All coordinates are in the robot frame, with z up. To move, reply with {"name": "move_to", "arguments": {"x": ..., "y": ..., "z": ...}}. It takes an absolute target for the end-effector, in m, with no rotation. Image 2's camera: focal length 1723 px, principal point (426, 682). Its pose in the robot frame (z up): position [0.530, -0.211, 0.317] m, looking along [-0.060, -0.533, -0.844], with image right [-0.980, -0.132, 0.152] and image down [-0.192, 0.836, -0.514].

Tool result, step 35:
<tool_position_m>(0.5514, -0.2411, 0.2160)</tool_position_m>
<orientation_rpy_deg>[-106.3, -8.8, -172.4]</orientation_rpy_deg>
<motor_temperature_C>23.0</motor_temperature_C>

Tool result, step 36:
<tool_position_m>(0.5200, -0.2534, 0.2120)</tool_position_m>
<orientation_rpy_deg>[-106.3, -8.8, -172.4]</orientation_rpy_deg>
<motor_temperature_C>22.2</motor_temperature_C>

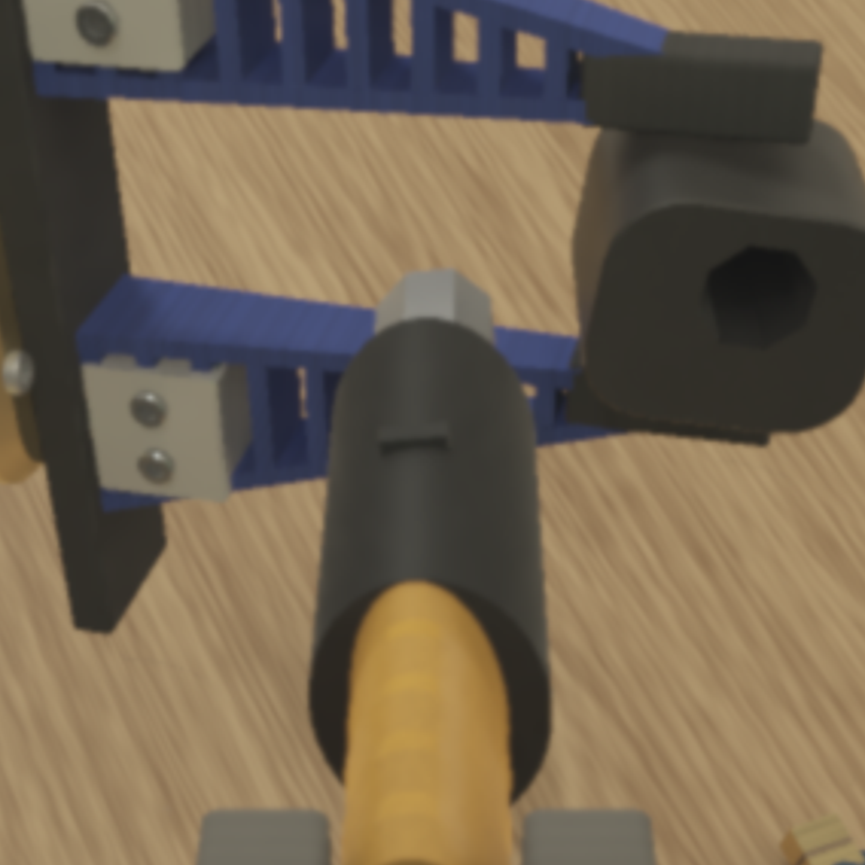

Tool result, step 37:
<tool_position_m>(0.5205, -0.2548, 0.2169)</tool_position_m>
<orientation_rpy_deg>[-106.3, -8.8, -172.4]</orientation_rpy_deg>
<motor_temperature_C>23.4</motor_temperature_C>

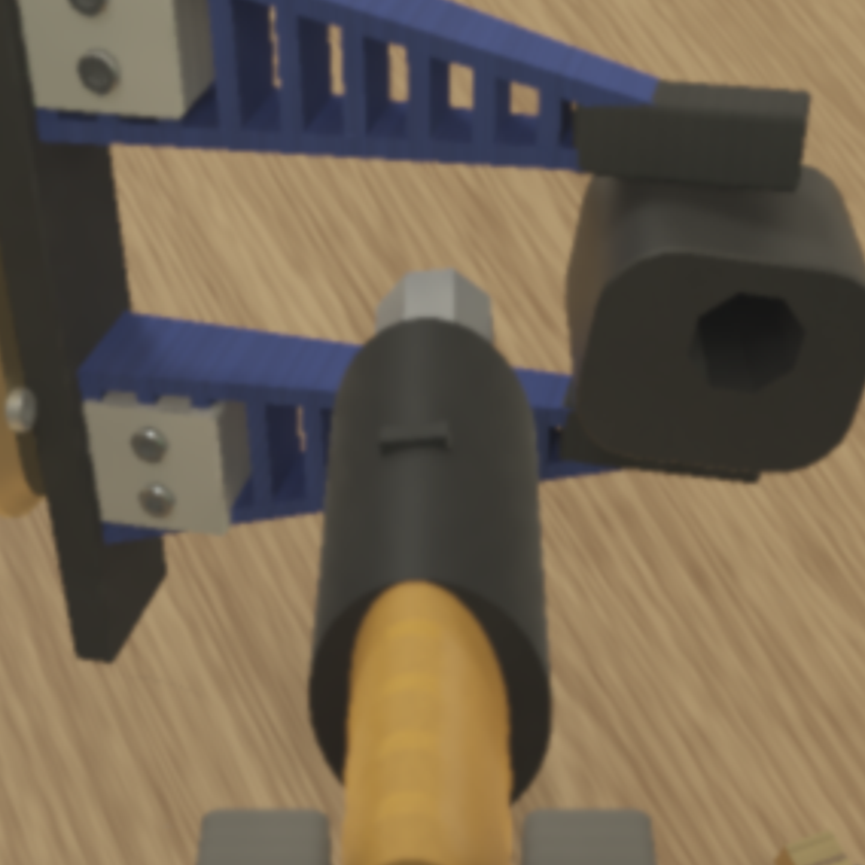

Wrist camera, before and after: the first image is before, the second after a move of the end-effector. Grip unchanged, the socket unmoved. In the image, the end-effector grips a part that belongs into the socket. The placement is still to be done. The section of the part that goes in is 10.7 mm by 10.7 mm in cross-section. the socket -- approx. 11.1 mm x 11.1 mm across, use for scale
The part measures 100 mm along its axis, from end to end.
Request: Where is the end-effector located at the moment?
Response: (0.5205, -0.2548, 0.2169)
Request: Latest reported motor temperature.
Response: 23.4 C
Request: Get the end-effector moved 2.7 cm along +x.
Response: {"name": "move_to", "arguments": {"x": 0.5475, "y": -0.2548, "z": 0.2169}}
